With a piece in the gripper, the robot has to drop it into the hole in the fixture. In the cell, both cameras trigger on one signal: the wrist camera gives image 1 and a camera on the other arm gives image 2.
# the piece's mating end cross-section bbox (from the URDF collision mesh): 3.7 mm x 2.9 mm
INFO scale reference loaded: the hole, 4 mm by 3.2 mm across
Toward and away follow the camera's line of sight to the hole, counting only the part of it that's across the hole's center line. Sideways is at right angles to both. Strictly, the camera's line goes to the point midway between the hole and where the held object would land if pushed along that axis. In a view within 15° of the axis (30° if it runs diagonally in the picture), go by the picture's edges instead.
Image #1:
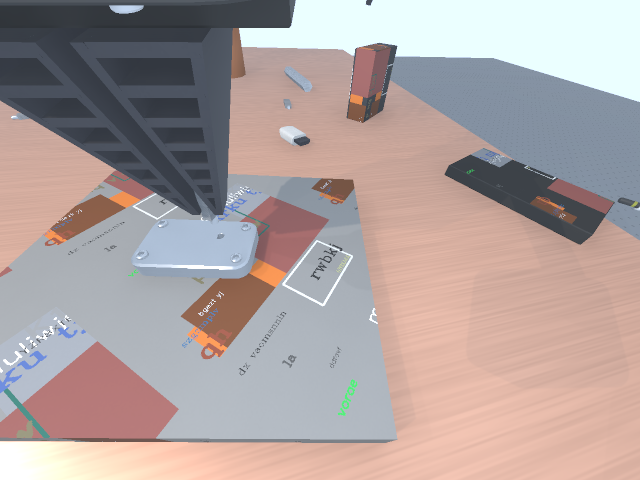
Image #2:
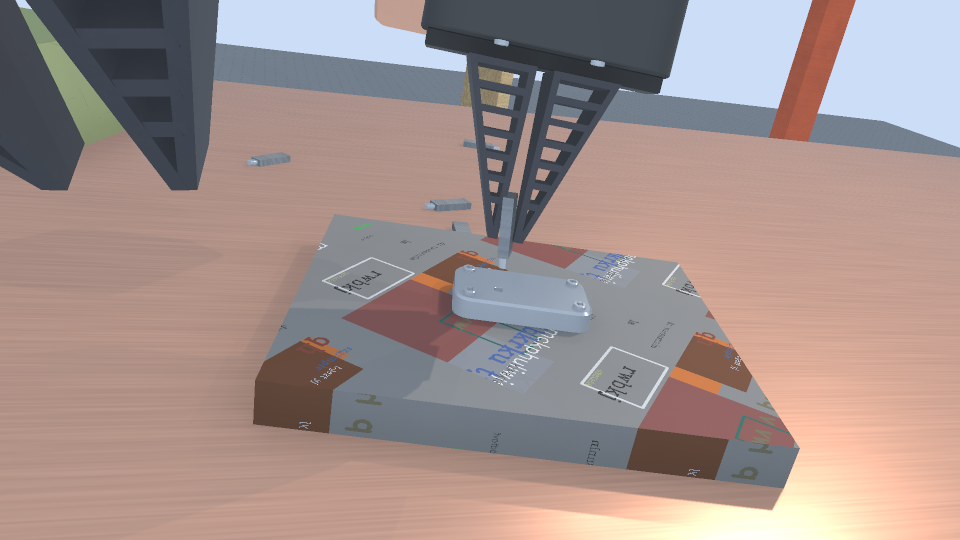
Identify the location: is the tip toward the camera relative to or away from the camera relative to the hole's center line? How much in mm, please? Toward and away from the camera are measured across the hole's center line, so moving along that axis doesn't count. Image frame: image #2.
away, 0.1 mm
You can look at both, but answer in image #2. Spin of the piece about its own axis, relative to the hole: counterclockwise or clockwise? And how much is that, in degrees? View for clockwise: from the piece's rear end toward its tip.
Can't tell exactly from this view: somewhere between 21.0° clockwise and 18.0° counterclockwise. I'd look again from closer, or from another side.
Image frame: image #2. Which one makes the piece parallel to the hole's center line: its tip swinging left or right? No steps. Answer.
left
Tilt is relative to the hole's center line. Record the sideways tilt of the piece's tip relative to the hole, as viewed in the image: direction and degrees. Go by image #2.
Right, 4.3°
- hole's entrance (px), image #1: (219, 236)
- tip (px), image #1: (214, 222)
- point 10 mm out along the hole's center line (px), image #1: (214, 221)
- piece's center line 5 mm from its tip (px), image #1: (212, 214)
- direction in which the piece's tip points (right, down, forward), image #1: [-0.12, 0.66, 0.74]
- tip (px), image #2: (503, 267)
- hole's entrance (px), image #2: (499, 289)
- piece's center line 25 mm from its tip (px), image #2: (509, 205)
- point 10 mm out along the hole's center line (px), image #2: (503, 266)
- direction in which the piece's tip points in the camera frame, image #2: [-0.08, 0.92, 0.37]
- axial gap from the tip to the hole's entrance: 9.5 mm
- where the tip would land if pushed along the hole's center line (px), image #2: (499, 289)
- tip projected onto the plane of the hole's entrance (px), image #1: (219, 236)
